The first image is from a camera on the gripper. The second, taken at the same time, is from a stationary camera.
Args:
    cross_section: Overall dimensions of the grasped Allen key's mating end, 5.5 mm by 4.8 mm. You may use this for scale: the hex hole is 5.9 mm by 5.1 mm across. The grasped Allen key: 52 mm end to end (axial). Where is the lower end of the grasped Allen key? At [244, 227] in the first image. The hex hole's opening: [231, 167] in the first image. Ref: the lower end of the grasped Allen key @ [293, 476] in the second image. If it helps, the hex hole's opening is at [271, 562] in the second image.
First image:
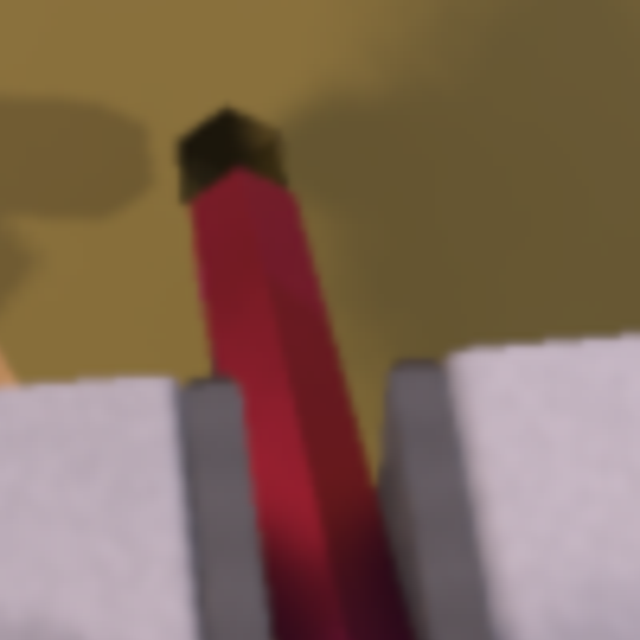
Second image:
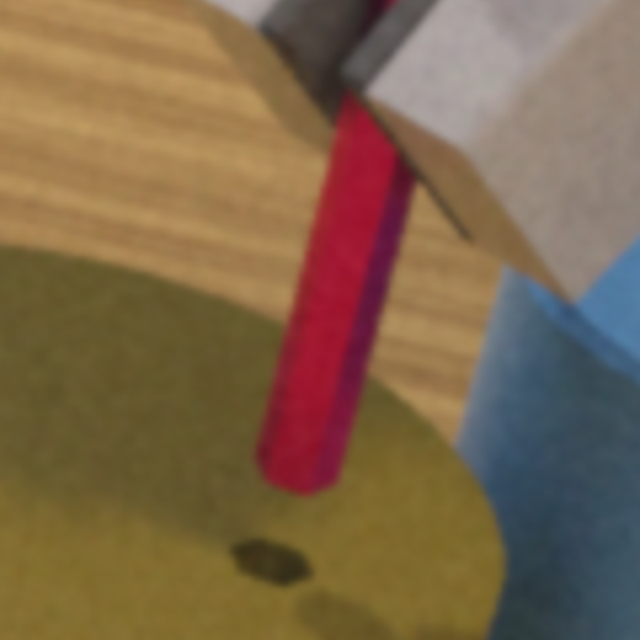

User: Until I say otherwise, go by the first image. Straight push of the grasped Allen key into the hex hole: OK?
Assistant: Yes. It's lined up and straight, so push it straight in.
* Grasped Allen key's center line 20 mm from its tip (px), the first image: [295, 460]
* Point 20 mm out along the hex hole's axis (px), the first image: [276, 374]
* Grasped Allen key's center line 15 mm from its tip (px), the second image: [347, 269]
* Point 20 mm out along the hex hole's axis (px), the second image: [342, 290]
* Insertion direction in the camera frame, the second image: [-0.13, 0.84, 0.52]
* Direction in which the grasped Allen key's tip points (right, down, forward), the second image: [-0.13, 0.84, 0.52]
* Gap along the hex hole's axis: 6.5 mm
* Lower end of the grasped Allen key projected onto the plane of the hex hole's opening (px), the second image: [271, 562]
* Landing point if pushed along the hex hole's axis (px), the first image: [231, 167]
